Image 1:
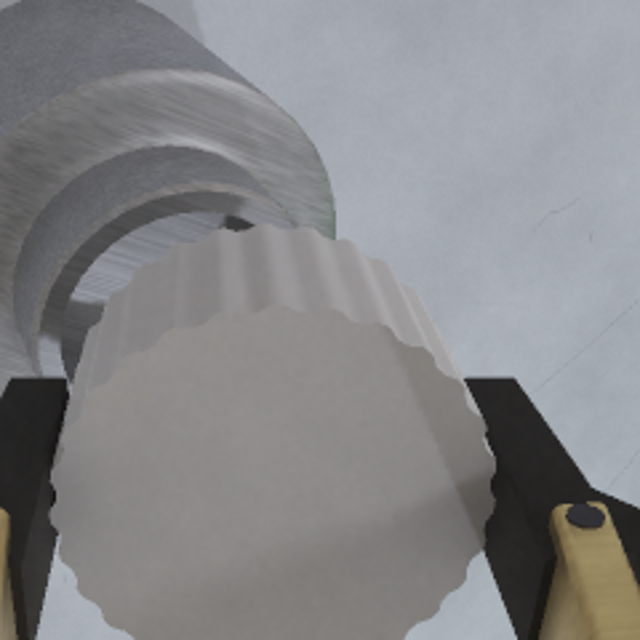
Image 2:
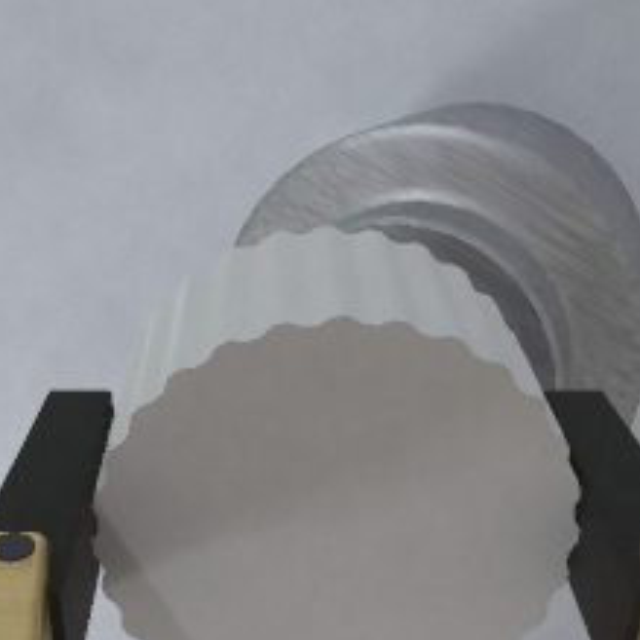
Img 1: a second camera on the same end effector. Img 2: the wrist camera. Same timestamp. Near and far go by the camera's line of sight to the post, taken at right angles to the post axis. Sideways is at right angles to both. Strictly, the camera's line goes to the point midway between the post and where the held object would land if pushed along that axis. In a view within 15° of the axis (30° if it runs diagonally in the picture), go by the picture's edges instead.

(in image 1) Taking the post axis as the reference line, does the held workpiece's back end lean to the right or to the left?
Left

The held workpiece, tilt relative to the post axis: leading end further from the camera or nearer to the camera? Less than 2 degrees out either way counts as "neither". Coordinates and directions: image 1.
Further

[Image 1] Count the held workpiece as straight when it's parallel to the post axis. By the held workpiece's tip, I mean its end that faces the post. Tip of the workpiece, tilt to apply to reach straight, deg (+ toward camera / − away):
17°

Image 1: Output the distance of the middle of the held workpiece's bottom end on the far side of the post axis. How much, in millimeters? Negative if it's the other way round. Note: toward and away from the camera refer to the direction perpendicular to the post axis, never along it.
+2.7

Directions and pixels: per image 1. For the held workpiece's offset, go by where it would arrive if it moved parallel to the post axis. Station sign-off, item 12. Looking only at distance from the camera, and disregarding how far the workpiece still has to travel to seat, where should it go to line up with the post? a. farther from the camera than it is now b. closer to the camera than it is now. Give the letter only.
b

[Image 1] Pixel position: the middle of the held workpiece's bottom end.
(263, 404)

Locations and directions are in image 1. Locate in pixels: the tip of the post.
(183, 327)

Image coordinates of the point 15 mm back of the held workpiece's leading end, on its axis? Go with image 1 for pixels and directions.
(269, 455)

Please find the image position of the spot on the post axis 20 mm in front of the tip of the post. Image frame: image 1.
(226, 394)

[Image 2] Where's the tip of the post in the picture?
(397, 381)

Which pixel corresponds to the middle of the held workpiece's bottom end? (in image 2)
(325, 423)

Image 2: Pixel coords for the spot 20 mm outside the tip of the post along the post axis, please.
(365, 422)

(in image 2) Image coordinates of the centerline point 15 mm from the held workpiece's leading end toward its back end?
(331, 479)

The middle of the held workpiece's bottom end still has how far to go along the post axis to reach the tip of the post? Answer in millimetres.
23.5 mm

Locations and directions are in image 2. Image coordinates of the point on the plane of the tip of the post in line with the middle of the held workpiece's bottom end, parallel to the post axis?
(368, 374)

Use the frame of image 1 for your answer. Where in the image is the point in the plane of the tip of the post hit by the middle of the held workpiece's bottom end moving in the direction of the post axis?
(210, 325)
